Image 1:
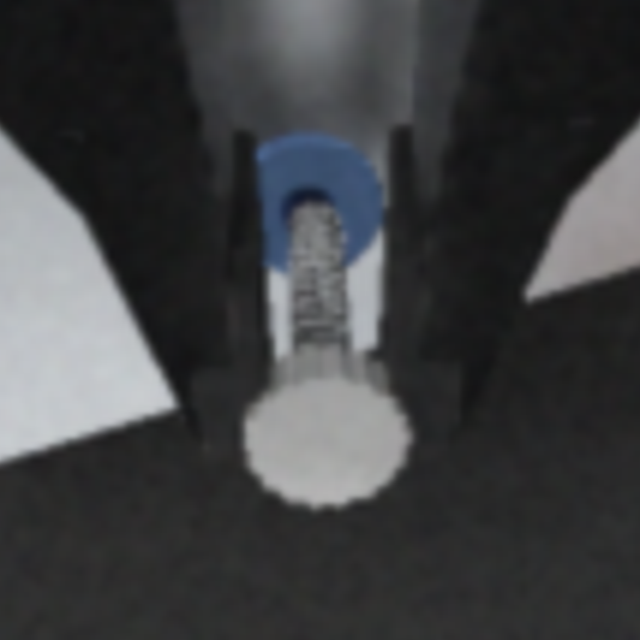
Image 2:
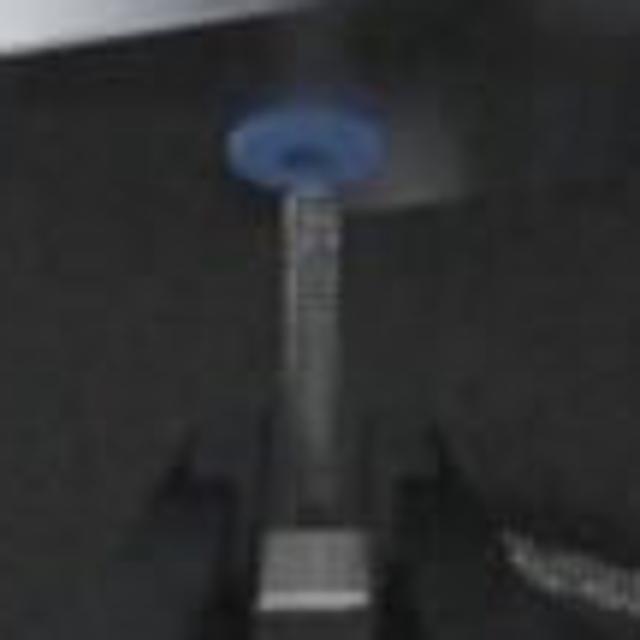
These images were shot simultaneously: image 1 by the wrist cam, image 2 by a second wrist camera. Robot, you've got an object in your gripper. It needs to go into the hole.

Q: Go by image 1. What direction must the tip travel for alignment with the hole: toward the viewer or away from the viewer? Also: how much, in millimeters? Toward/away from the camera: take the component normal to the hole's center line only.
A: 0 mm
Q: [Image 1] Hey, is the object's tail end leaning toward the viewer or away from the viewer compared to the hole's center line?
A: away
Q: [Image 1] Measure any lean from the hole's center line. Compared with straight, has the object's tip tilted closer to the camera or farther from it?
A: Closer to the camera.
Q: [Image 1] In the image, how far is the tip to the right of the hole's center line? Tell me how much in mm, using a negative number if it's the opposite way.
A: +1
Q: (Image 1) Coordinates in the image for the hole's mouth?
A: x=307, y=211
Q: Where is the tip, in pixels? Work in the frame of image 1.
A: x=315, y=225
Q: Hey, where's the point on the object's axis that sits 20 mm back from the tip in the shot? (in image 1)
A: x=321, y=344
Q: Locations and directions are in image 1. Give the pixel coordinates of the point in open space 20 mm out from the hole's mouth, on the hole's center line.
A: x=310, y=307
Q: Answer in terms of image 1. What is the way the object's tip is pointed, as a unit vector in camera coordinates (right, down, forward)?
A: [-0.08, -0.53, 0.84]
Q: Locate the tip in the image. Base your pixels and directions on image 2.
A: x=312, y=197
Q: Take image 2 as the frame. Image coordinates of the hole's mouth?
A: x=306, y=159
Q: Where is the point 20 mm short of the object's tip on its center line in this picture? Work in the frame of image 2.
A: x=311, y=425
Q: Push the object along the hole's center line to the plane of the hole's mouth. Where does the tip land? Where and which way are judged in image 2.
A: x=313, y=159
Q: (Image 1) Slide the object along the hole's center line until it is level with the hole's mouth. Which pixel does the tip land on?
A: x=314, y=209
